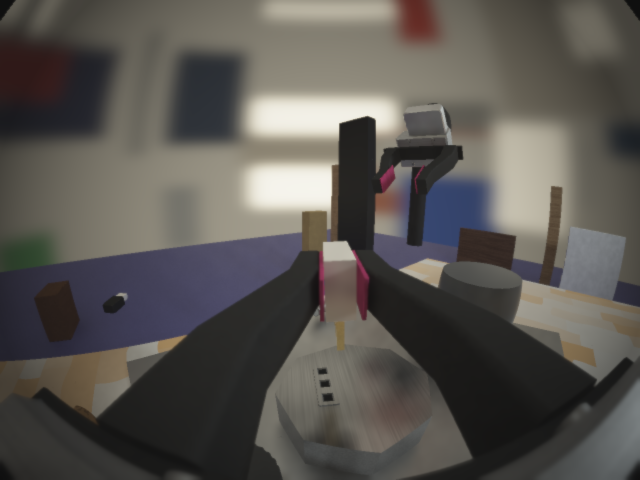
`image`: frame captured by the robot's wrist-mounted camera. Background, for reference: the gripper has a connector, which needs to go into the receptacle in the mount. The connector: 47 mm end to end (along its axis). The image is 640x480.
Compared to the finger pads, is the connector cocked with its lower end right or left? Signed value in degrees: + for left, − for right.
-2
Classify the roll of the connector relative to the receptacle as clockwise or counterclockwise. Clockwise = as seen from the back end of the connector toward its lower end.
clockwise
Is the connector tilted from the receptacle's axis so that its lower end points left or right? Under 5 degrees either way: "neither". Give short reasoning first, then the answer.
Lower end at (339, 335)
30 mm back along its center line: (337, 283)
If it were straight, that would be at (341, 283)
The difference has a component of 3.5 px left
At about 2.06 px/mm, that's 3.5 / 2.06 = 1.7 mm
Its back end leans asin(1.7 / 30) = 3° that way, so its lower end points right
Final answer: neither
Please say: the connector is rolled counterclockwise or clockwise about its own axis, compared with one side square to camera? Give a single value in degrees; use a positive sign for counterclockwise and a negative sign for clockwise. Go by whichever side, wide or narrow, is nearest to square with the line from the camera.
+3
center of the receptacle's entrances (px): (325, 383)
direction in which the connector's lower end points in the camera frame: [0.05, 0.98, 0.19]
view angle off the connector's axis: 56 degrees
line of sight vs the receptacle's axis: 45 degrees
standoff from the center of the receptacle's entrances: 37.0 mm
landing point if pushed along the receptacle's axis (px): (336, 383)
